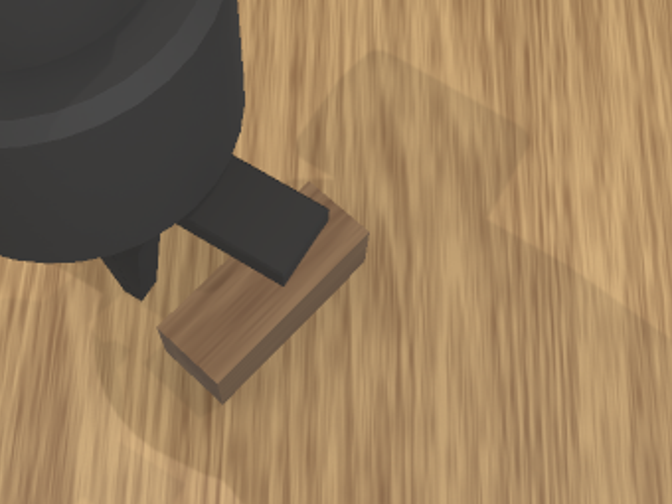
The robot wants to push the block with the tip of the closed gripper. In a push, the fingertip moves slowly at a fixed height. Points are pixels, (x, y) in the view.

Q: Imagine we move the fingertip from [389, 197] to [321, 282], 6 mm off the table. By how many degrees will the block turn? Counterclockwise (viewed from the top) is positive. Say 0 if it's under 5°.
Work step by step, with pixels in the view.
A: In the view, it goes mostly down.
The center of mass is at [265, 292]. Projected to the push's height, it's at [266, 299].
The push's line passes right of the center of mass.
Pushing down, right of the center of mass, turns it clockwise.
Answer: -6
